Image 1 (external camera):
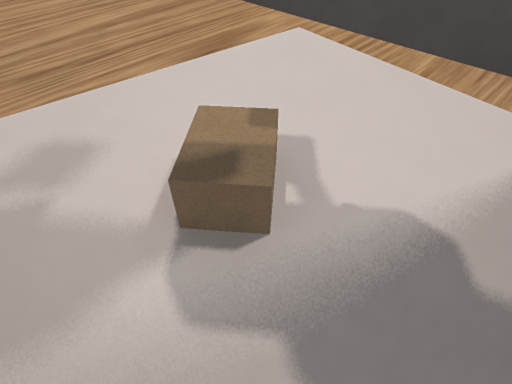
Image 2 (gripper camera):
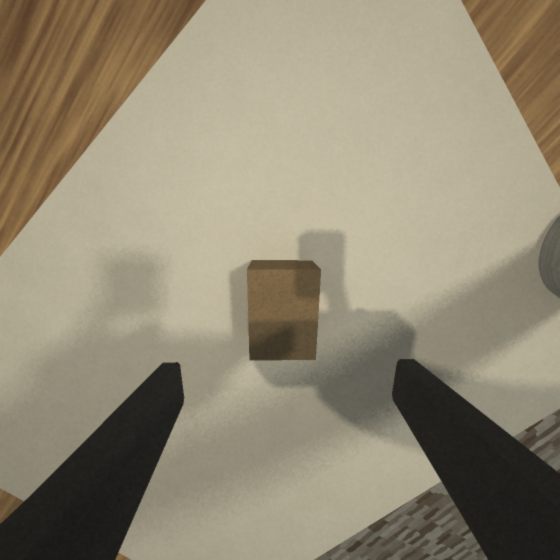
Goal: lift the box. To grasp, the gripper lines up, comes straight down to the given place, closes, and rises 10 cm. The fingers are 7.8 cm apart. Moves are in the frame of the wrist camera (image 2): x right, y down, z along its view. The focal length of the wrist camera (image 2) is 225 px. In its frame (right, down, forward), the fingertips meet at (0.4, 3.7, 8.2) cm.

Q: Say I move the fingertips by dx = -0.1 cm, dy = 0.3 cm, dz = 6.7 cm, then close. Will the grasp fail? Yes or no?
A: Yes

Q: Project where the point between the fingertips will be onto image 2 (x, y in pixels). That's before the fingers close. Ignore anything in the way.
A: (284, 339)

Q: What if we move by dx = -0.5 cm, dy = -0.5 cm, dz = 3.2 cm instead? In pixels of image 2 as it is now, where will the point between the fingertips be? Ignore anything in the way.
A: (277, 341)
